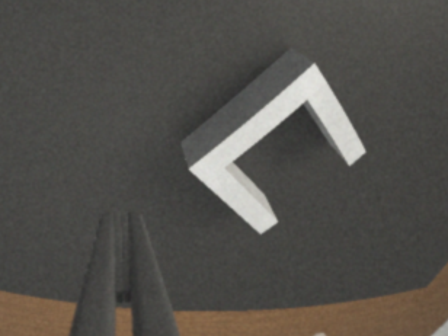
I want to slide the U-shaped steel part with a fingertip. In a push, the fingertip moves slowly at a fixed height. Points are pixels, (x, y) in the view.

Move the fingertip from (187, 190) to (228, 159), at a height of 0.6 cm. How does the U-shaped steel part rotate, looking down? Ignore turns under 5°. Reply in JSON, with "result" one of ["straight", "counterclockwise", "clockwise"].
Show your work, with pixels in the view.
In the view, it goes mostly right.
The center of mass is at (271, 139). Projected to the push's height, it's at (265, 131).
The push's line passes through the center of mass.
Pushing right, through the center of mass, slides it with almost no turn.
Answer: {"result": "straight"}
